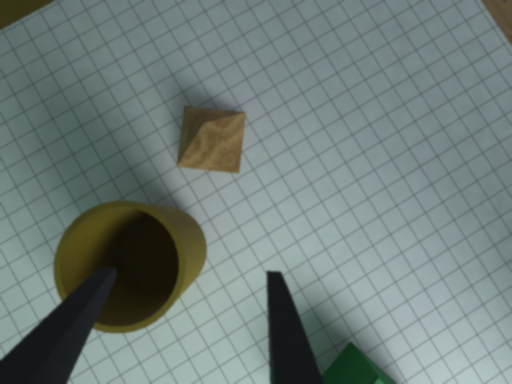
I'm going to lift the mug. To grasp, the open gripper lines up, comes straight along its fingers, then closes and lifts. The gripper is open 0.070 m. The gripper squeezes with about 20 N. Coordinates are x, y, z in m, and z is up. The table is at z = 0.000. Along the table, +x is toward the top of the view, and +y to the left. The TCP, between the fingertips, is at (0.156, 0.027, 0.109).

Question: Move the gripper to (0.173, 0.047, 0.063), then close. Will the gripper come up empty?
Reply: No.

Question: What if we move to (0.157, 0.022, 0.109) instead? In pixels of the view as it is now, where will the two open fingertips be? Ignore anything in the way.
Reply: (127, 267) and (277, 270)

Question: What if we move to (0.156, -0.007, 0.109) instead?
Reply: (190, 270) and (339, 274)

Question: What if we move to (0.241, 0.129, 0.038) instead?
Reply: (12, 129) and (114, 131)

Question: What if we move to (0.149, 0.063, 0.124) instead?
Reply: (14, 292) and (181, 296)

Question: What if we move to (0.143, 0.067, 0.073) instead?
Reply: (68, 284) and (192, 287)

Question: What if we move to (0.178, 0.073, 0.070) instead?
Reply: (64, 220) and (184, 223)
